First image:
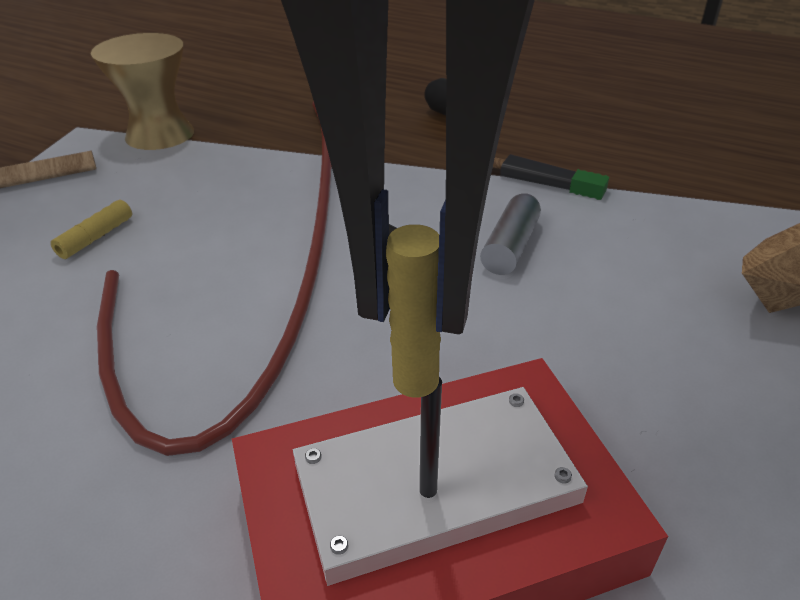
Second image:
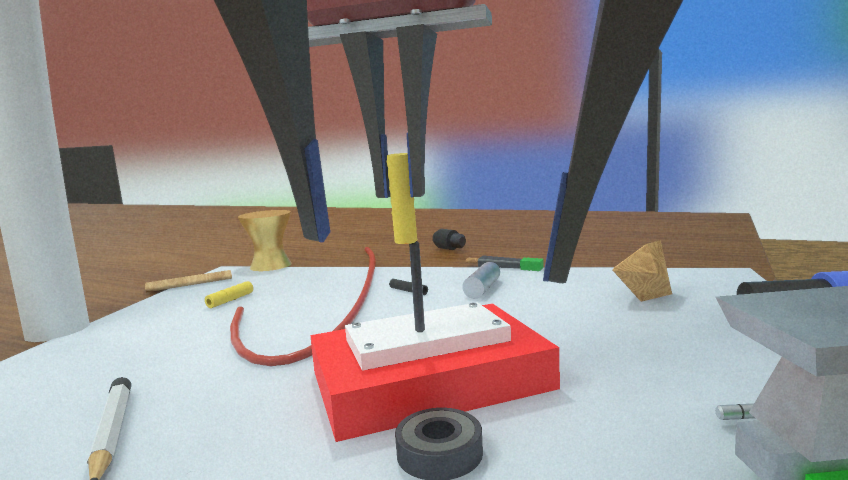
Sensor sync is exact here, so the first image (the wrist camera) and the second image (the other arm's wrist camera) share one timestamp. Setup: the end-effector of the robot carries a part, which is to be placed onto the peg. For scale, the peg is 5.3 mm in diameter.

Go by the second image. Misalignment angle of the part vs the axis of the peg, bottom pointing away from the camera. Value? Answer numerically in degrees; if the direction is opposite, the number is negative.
2.7
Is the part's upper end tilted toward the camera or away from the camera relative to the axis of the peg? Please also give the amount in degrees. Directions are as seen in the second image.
2.7° toward
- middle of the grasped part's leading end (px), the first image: (415, 380)
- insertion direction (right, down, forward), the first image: [0.00, 0.77, 0.64]
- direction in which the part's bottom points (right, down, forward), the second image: [0.08, 0.97, 0.25]
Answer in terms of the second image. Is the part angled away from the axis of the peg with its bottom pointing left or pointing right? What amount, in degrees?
1.0° right
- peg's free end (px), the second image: (414, 241)
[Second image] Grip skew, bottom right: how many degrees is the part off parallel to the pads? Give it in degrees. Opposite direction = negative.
-0.1
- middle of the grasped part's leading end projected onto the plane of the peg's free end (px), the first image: (415, 381)
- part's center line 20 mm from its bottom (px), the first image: (415, 323)
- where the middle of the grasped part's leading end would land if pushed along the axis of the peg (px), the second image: (406, 242)
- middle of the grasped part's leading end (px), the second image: (406, 241)
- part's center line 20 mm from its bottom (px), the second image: (402, 202)
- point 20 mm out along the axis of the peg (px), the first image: (433, 319)
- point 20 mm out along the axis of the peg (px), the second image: (411, 202)
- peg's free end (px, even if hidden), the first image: (431, 378)
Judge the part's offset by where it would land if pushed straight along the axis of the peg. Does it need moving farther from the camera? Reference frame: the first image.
Yes.
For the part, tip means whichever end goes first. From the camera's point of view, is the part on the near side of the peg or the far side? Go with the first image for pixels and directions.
The near side.
